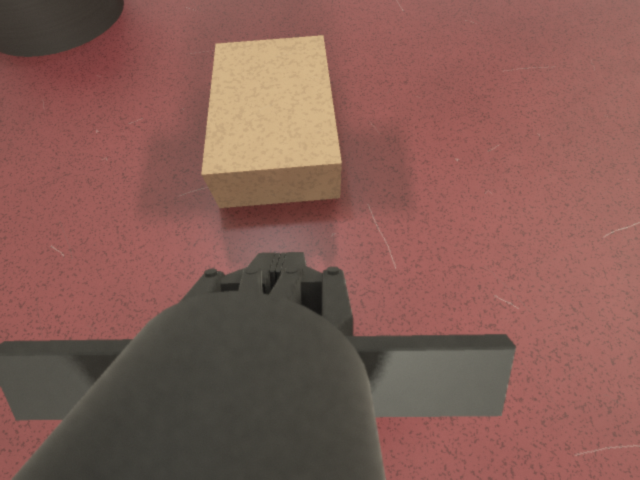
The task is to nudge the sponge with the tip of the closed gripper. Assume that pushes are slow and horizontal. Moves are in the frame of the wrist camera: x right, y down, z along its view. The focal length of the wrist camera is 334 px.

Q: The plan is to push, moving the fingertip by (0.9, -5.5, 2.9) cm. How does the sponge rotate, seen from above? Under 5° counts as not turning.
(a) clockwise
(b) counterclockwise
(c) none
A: b

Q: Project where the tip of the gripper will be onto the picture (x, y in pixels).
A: (304, 163)

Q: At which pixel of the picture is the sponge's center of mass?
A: (274, 116)
